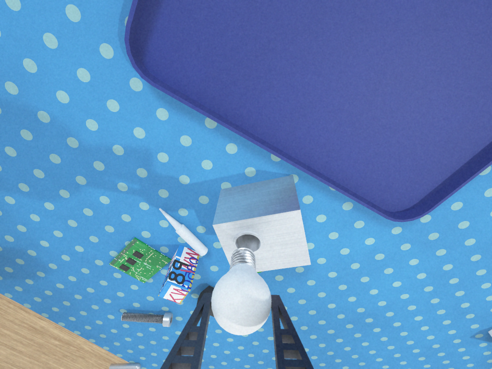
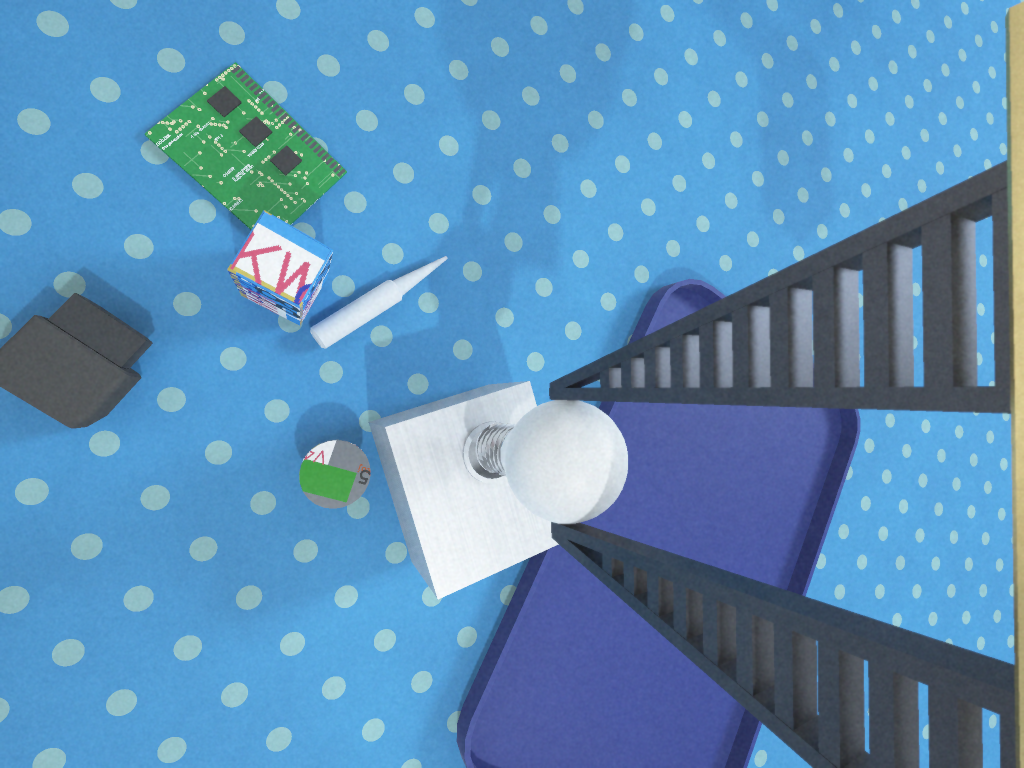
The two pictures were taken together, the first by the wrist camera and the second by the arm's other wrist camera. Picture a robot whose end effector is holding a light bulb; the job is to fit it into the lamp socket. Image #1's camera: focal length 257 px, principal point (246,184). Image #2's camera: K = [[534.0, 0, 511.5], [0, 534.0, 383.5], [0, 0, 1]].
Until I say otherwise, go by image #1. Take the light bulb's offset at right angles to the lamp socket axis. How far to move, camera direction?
2.5 mm toward the camera.
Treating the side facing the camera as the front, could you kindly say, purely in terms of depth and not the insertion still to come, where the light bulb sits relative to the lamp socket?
Behind it
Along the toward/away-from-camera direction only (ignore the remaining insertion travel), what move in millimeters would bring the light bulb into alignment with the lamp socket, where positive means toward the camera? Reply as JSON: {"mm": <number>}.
{"mm": 2.5}
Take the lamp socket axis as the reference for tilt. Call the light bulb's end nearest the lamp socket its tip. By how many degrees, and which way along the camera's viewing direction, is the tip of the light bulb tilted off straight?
10° away from the camera
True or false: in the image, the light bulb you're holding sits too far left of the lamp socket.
True
